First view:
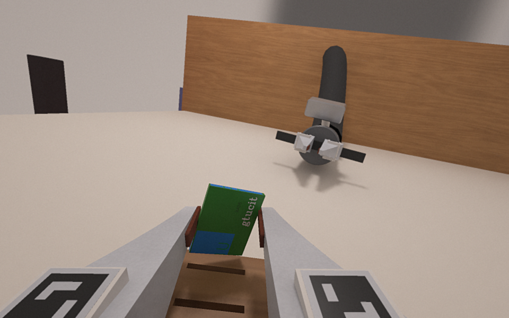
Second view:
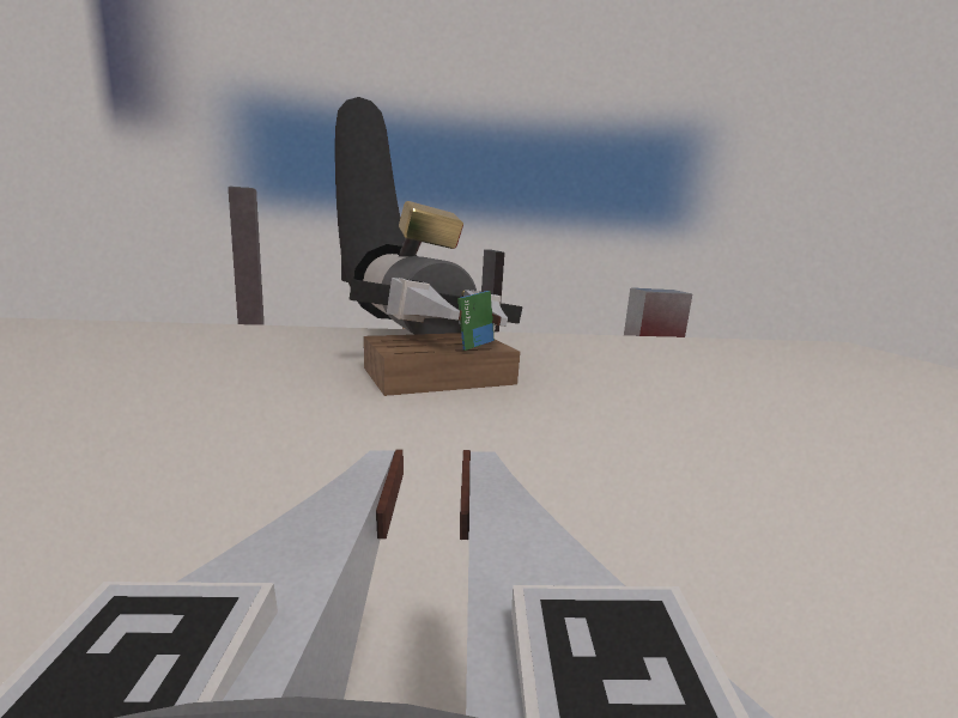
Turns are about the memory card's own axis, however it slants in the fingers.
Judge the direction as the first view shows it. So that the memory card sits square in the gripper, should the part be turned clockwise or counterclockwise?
clockwise
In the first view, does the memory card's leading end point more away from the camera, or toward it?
away
